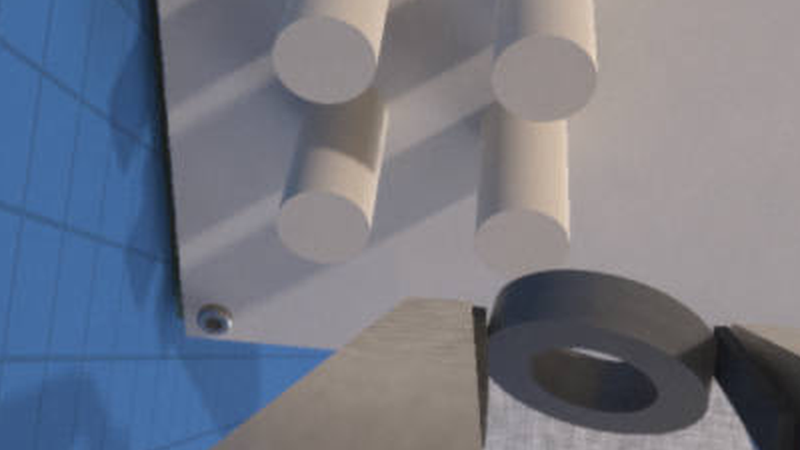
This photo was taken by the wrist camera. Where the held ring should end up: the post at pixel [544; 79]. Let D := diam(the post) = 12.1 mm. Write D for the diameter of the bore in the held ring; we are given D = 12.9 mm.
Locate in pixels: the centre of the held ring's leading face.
(603, 329)
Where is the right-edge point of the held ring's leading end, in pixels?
(717, 351)
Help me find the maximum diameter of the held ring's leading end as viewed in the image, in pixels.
228
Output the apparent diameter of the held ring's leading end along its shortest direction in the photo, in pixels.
106
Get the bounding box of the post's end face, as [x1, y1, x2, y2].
[491, 34, 597, 122]
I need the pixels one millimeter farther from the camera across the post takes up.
7.3
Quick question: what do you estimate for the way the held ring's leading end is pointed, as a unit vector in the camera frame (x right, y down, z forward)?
[0.28, -0.79, 0.55]
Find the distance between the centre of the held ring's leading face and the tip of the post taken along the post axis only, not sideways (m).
0.0298
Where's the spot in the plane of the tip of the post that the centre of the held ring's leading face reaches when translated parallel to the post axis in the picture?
(593, 150)
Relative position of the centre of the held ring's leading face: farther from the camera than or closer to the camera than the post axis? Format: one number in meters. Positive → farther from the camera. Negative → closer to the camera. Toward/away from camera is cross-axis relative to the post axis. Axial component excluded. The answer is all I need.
0.0105
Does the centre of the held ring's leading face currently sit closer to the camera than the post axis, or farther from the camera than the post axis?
farther
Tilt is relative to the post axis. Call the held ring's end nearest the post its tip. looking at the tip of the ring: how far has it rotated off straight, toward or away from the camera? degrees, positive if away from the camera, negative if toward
-17°
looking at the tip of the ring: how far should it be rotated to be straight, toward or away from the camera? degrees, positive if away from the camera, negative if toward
+17°
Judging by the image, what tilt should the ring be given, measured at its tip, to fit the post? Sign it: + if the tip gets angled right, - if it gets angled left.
-14°
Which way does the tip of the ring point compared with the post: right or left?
Right
